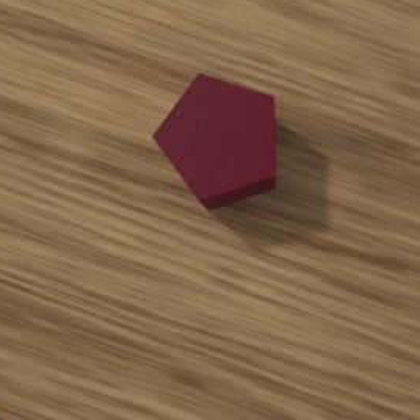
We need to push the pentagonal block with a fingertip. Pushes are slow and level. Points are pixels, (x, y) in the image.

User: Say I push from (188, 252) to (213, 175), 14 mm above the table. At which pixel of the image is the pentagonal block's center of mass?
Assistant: (223, 145)

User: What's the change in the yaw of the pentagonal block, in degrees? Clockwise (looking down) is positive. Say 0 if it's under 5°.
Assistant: 0
